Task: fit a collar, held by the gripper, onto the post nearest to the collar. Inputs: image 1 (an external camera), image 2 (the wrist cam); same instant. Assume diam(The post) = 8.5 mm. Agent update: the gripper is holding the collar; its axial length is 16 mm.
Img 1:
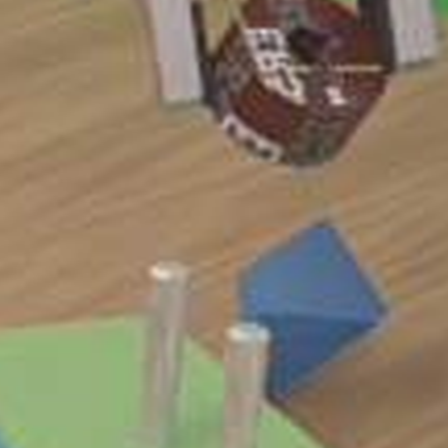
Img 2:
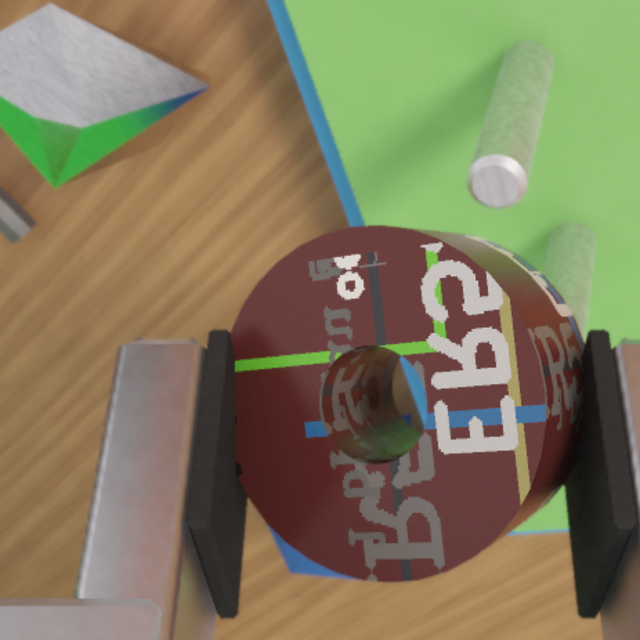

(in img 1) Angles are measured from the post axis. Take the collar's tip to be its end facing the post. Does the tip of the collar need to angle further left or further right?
Further right
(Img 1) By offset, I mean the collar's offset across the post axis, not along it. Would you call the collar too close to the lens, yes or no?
Yes
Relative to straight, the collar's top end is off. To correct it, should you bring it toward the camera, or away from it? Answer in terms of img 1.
away
